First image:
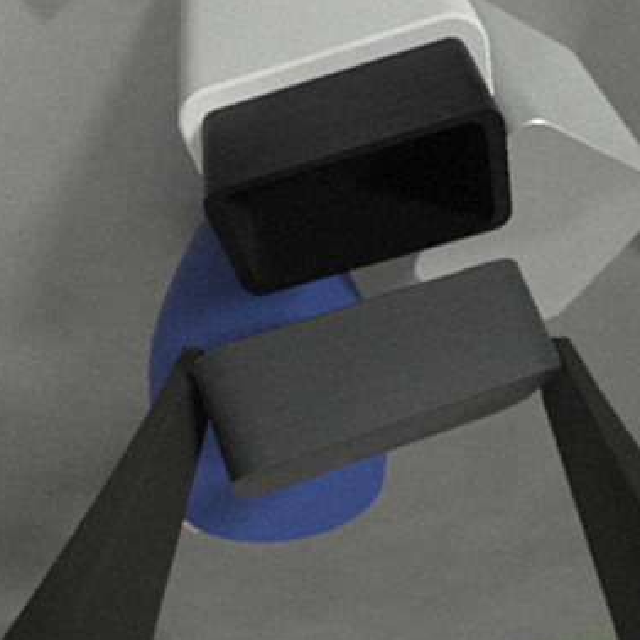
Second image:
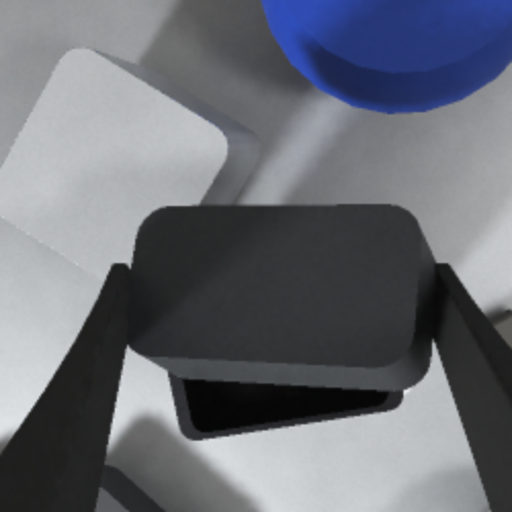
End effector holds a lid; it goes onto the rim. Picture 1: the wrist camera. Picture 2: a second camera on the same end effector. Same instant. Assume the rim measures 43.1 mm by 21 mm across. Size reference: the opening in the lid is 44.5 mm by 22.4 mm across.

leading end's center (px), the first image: (355, 333)
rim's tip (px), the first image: (364, 210)
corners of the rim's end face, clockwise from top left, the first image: (195, 195), (503, 102), (513, 225), (248, 300)
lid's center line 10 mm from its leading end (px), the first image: (378, 393)
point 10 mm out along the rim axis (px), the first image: (375, 255)
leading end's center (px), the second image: (295, 311)
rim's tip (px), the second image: (281, 372)
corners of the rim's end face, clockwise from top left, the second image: (160, 337), (385, 298), (406, 408), (182, 443)
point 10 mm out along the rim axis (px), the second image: (275, 384)
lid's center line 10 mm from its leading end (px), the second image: (278, 294)
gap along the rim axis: 11.1 mm
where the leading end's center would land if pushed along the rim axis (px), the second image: (300, 301)
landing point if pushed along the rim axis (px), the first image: (345, 283)

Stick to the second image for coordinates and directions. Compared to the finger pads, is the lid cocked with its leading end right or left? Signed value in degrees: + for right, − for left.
19

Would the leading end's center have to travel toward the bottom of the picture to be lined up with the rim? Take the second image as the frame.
yes

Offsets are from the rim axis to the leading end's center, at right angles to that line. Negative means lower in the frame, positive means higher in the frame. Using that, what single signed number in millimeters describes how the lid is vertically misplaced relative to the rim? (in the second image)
+13.6 mm

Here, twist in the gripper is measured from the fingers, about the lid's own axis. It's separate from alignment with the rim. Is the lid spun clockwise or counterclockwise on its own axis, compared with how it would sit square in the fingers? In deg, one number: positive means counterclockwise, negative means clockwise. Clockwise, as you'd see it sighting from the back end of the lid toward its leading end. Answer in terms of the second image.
-8

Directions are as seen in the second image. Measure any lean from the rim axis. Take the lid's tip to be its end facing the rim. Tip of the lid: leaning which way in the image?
Right

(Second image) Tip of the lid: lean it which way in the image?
Left

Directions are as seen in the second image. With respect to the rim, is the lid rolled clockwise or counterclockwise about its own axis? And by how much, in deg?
13° clockwise

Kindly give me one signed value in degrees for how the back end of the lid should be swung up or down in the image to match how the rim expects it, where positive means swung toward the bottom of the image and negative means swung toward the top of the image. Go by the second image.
+25°

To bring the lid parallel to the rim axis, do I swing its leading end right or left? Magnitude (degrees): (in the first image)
8° right

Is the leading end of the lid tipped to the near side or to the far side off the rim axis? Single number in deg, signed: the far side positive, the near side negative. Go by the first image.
-27

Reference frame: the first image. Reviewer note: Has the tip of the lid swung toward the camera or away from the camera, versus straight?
The tip has swung 27° toward the camera.
